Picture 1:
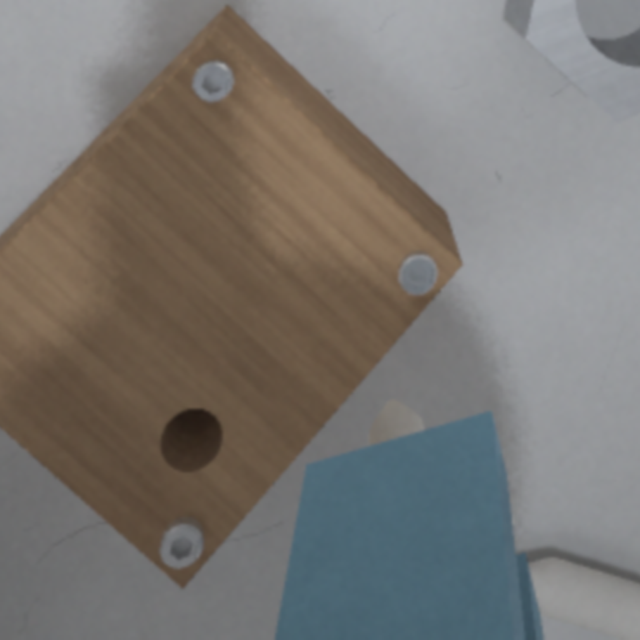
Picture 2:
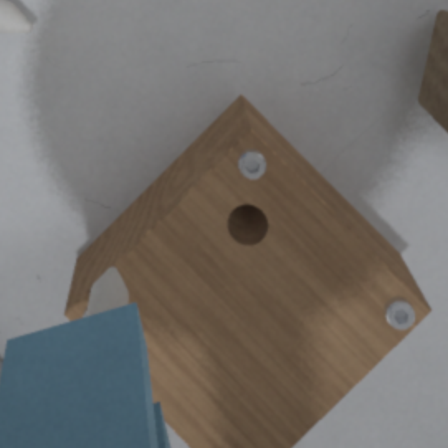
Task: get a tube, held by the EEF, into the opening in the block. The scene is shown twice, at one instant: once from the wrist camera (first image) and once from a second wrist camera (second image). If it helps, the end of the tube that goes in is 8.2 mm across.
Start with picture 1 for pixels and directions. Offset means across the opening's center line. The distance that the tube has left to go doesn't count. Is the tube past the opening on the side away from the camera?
No
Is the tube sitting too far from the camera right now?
No
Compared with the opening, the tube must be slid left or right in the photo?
Left
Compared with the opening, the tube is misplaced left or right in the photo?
Right
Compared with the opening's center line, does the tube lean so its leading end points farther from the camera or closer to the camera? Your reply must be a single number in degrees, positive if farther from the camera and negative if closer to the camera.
+2
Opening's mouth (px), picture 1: (191, 440)
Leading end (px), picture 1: (392, 406)
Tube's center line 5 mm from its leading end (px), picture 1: (395, 426)
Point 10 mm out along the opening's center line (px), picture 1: (182, 485)
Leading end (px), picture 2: (113, 271)
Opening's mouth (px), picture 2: (247, 224)
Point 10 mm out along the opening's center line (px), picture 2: (253, 251)
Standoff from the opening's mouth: 8.2 mm
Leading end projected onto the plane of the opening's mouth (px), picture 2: (116, 248)
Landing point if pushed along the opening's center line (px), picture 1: (388, 375)
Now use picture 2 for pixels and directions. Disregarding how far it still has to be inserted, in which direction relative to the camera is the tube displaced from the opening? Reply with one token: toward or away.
away
